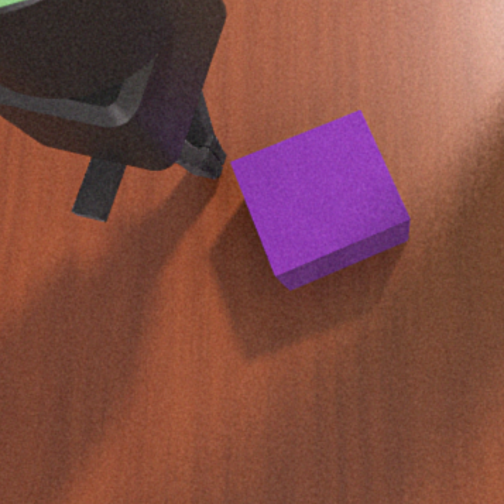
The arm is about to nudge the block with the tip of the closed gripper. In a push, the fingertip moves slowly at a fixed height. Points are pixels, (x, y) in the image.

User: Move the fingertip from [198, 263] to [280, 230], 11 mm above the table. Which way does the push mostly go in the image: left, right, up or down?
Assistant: right

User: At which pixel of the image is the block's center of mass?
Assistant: [324, 203]

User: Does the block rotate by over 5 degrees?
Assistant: No
